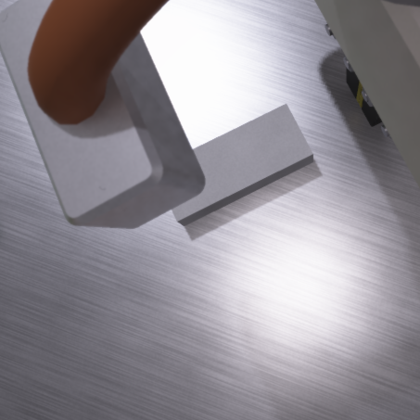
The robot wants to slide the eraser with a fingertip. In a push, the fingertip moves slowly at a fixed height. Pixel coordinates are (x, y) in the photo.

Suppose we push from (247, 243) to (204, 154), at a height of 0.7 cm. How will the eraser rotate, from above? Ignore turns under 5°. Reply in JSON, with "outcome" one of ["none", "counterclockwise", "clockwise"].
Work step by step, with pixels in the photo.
In the photo, it goes mostly up.
The center of mass is at (234, 165).
The push's line passes left of the center of mass.
Pushing up, left of the center of mass, turns it clockwise.
Answer: {"outcome": "clockwise"}
